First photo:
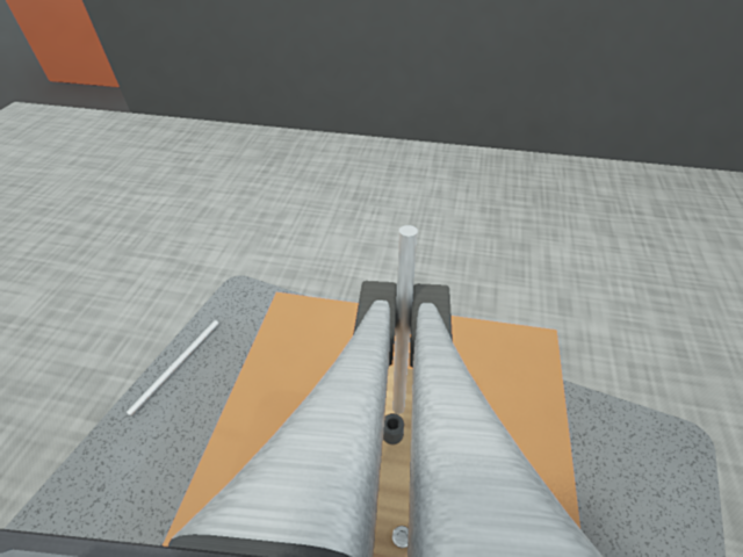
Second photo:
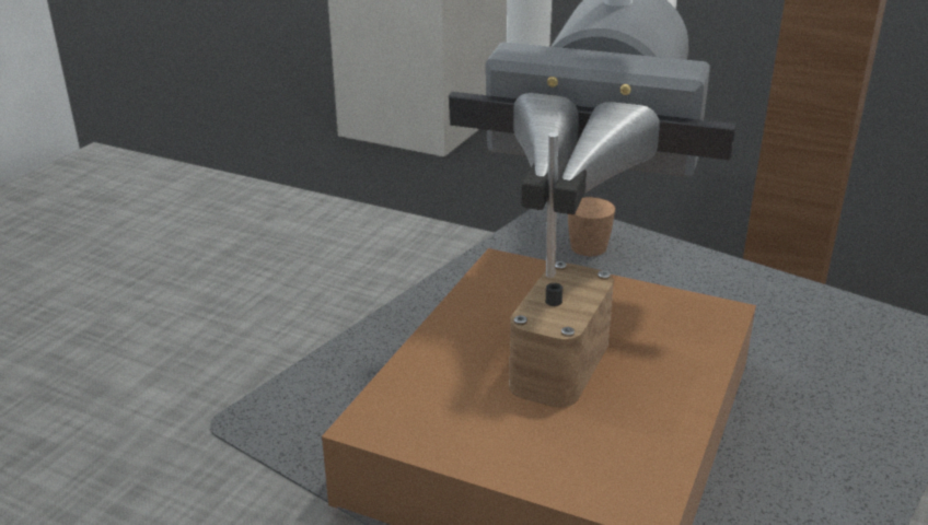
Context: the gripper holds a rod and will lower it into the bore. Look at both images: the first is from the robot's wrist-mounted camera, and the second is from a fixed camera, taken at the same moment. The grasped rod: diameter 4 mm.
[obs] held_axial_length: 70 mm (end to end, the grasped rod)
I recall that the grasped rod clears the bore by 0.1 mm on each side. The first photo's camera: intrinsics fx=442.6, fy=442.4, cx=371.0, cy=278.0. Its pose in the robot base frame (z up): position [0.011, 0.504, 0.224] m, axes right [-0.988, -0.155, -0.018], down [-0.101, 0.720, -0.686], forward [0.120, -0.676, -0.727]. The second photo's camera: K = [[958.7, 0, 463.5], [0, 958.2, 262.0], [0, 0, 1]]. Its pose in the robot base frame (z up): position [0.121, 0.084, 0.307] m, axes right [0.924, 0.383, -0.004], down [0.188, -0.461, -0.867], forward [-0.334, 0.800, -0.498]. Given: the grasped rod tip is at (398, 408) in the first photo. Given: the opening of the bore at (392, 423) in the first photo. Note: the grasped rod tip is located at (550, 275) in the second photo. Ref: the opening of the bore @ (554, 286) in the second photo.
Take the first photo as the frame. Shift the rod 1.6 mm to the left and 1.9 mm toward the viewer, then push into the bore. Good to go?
Not yet. Swing the rod's rear end 6° toward the viewer, pivoting on its tip. Then make that move, and slide it straight in.

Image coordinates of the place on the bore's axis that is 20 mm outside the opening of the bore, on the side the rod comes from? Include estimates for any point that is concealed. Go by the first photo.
(394, 393)

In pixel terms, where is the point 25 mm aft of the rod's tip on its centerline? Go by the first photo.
(401, 359)

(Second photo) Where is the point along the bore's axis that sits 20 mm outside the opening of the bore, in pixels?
(556, 247)

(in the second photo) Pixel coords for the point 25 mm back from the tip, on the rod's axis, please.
(551, 227)

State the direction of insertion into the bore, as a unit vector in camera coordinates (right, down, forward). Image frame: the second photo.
[0.00, 0.87, 0.50]

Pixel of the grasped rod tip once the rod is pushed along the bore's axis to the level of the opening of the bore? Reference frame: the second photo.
(549, 288)

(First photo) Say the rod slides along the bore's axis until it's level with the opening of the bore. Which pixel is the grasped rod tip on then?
(398, 418)

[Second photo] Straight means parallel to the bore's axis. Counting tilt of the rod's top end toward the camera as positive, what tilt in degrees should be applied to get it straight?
-6°
